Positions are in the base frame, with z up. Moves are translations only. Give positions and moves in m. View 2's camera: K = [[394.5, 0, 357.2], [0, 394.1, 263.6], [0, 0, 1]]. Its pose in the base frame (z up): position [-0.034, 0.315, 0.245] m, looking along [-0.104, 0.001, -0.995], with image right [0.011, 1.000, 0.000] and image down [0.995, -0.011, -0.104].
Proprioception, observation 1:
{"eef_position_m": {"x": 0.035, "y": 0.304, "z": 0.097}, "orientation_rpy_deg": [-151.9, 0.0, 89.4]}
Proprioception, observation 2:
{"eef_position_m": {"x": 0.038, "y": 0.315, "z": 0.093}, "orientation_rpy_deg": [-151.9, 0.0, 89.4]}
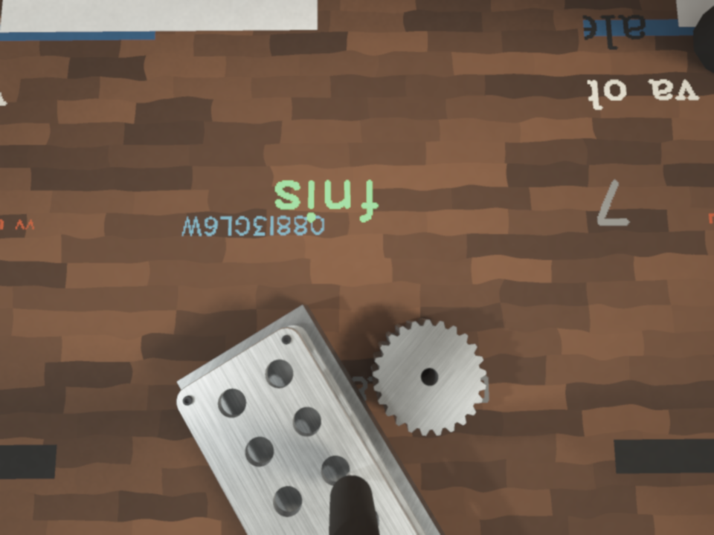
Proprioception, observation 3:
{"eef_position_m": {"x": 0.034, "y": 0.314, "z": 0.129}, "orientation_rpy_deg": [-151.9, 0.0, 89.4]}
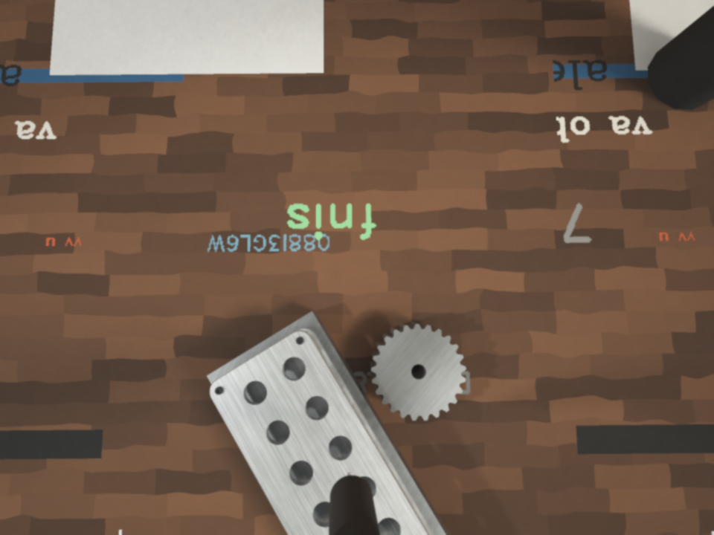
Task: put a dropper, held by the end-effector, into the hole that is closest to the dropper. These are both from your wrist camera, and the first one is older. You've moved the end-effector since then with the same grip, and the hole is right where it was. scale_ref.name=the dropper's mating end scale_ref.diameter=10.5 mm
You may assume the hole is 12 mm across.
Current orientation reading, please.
[-151.9, 0.0, 89.4]

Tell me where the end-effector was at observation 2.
{"x": 0.038, "y": 0.315, "z": 0.093}

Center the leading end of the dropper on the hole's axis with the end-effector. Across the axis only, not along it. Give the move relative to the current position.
{"x": 0.002, "y": -0.005, "z": 0.000}
